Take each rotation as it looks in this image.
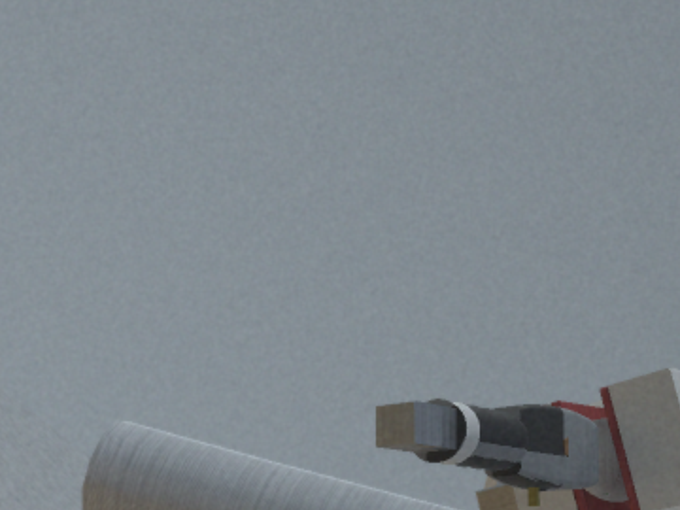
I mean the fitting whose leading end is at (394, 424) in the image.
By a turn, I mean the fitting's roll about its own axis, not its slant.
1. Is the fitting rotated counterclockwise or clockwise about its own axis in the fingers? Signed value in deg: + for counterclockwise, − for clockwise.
-11
